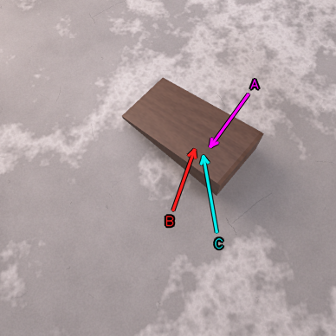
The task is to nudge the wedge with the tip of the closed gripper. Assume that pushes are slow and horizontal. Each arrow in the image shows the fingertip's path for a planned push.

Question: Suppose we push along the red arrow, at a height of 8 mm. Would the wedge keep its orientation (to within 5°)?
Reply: Yes
